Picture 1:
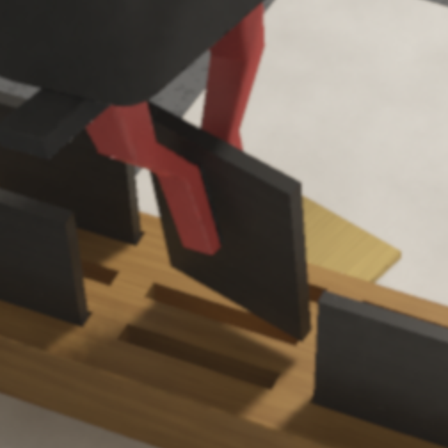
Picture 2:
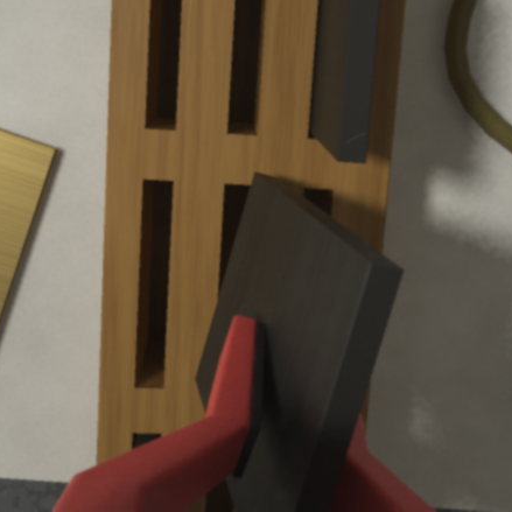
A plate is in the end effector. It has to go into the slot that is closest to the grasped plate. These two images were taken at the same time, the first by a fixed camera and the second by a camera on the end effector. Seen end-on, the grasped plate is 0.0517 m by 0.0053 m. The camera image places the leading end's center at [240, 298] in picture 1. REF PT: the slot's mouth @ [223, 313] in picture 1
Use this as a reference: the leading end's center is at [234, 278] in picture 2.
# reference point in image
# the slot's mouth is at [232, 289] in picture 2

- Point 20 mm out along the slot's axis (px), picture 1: [222, 268]
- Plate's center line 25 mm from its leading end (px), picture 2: [258, 317]
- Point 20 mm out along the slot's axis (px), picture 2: [232, 319]
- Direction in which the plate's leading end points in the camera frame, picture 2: [-0.27, -0.16, 0.95]
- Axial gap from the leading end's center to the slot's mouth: 10 mm
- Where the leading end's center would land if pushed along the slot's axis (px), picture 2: [234, 266]
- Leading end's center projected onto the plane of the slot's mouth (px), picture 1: [240, 319]

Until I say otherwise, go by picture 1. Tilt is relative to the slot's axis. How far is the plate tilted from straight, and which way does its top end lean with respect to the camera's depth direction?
10 degrees, top end toward the camera

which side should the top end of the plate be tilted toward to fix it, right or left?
right

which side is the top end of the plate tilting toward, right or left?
left

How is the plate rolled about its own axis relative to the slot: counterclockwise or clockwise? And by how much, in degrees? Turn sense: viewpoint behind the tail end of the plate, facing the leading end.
13° clockwise

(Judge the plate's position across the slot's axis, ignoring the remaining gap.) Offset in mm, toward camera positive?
3 mm

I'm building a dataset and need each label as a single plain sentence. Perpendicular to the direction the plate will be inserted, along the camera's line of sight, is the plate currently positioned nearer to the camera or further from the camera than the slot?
It is positioned nearer to the camera.

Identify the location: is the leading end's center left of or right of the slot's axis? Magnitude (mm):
5 mm right

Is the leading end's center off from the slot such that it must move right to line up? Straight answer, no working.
No
